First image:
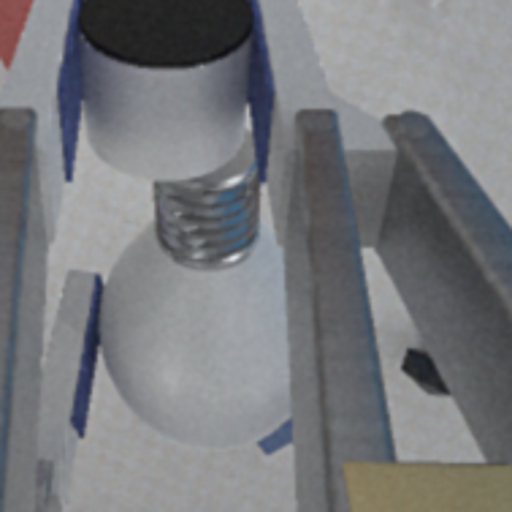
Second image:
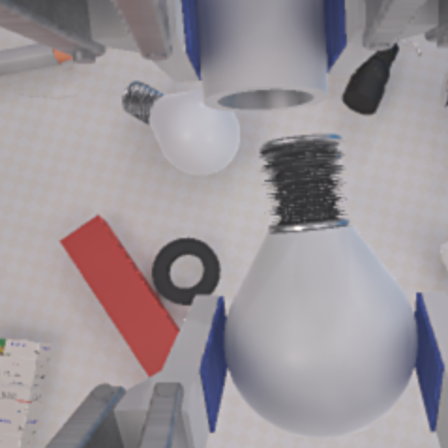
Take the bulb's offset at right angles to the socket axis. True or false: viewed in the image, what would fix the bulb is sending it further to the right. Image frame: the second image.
False
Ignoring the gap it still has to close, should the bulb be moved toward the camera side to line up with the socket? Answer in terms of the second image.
Yes
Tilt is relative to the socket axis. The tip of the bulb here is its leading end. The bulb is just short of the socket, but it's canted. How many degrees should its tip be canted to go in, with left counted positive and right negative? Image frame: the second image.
-3°
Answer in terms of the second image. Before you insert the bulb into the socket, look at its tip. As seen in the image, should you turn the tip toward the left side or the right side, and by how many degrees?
The right side, 3 degrees
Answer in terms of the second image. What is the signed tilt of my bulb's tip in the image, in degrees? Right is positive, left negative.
-3°
